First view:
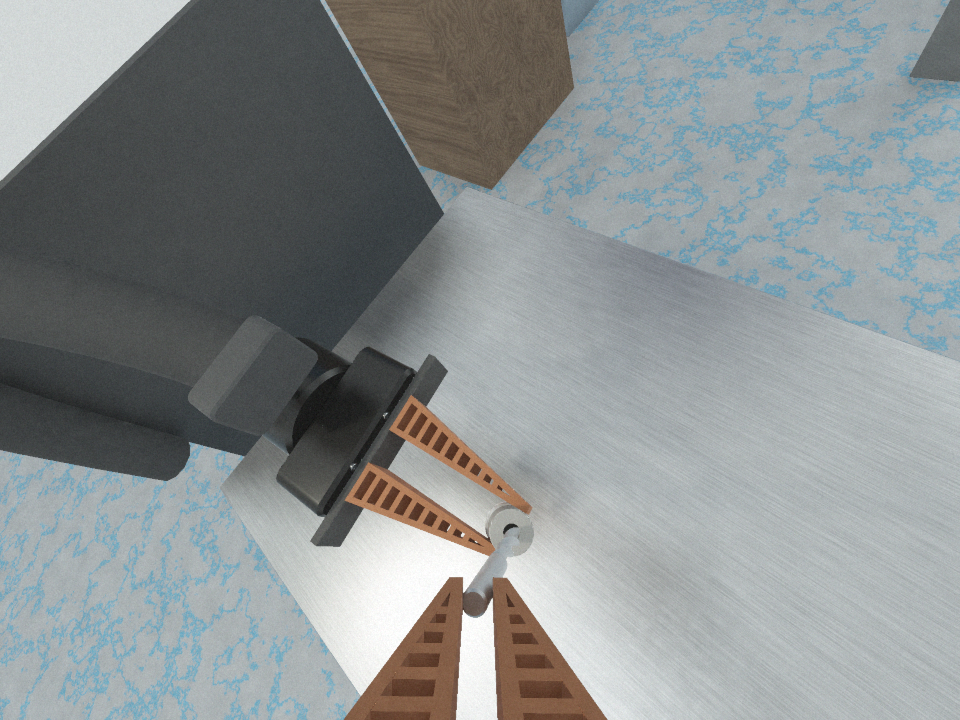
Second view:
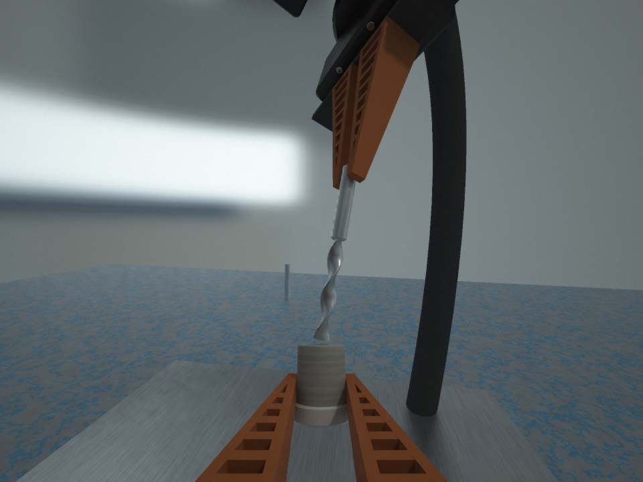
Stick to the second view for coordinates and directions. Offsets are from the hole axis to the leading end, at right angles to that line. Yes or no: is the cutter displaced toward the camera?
No

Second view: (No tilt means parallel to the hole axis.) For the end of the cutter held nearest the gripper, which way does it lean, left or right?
right

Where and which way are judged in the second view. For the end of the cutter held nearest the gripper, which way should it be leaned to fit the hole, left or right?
left

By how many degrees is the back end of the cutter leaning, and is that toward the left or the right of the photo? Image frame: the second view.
10.1°, toward the right.

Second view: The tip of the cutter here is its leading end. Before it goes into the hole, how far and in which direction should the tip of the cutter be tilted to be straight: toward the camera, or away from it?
9.0° toward the camera

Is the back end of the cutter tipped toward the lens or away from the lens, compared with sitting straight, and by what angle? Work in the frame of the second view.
Toward the lens, 9.0°

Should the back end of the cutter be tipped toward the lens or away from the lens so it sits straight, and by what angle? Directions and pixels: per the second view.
Away from the lens, 9.0°
